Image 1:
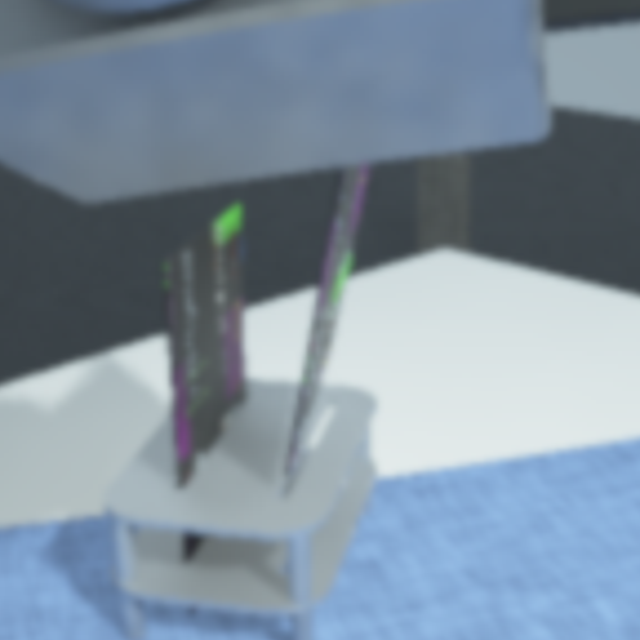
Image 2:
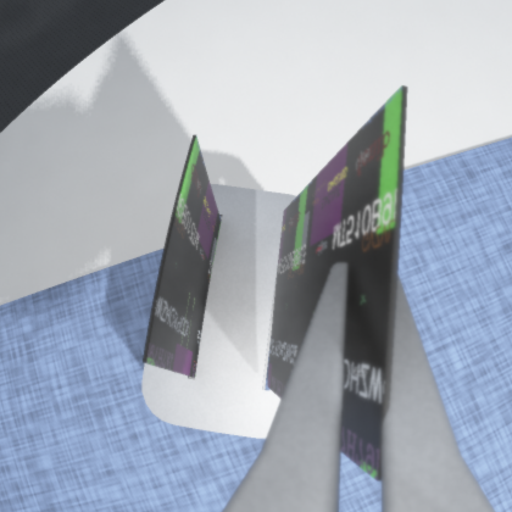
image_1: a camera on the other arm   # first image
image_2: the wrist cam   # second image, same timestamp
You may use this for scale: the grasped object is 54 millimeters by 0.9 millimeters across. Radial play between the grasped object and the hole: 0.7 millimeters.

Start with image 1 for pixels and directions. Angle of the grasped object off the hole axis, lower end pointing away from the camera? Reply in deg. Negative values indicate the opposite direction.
12
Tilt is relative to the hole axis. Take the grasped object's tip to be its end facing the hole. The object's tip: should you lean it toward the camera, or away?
toward
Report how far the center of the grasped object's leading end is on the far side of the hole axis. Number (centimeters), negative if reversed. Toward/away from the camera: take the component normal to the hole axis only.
0.00
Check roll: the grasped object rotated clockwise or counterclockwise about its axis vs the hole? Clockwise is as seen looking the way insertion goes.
Counterclockwise
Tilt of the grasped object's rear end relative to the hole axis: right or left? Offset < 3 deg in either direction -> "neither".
Right
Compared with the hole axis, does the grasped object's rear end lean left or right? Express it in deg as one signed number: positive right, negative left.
10
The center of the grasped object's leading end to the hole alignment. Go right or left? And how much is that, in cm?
Left, 0.01 cm
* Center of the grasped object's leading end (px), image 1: (309, 410)
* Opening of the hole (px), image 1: (309, 445)
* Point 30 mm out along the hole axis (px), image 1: (306, 325)
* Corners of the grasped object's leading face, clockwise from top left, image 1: (326, 356), (330, 357), (289, 474), (285, 473)
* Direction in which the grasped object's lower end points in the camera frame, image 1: [-0.20, 0.85, 0.49]
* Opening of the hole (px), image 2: (275, 303)
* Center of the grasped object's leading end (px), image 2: (275, 297)
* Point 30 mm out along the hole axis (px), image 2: (274, 280)
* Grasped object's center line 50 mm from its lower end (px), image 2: (319, 289)
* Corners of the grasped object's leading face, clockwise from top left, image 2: (283, 215), (285, 215), (270, 382), (267, 382)
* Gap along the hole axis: 0.89 cm
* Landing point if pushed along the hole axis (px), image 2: (276, 303)
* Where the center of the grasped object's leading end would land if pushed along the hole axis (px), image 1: (310, 445)
